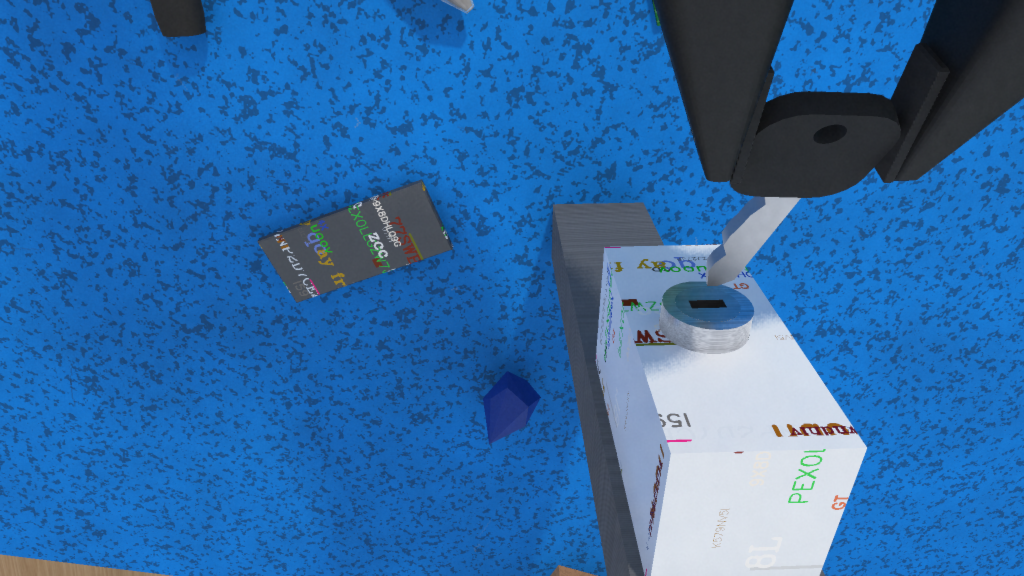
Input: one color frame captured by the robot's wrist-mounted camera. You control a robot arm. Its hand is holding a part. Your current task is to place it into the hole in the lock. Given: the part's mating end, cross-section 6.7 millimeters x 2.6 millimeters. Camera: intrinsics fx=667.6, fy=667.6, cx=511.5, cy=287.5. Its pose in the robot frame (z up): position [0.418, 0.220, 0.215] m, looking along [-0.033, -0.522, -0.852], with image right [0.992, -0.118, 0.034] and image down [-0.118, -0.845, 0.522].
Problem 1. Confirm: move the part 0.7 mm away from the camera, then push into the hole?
No. That move goes the wrong way. Swing the part's tail end 13° left and 32° away from the camera, pivoting on its leading end. Move the part 0.7 mm towards the camera. Then push it straight in.
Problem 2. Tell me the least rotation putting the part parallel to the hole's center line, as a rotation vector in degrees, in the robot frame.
[-34, 4, 1]
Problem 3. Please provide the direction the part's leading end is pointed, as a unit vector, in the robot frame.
[-0.11, -0.82, -0.57]
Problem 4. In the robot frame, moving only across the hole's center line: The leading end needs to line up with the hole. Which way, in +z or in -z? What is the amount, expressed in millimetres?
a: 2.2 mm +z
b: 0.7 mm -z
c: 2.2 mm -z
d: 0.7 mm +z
d
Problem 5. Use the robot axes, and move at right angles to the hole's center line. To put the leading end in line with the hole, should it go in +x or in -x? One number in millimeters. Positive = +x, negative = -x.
-0.2
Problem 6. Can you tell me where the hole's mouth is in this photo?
(707, 304)
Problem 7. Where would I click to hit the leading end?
(711, 279)
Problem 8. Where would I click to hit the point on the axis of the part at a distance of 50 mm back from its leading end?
(832, 116)
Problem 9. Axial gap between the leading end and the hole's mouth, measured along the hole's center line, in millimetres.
5.2 mm
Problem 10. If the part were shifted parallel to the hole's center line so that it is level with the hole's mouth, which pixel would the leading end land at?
(707, 302)
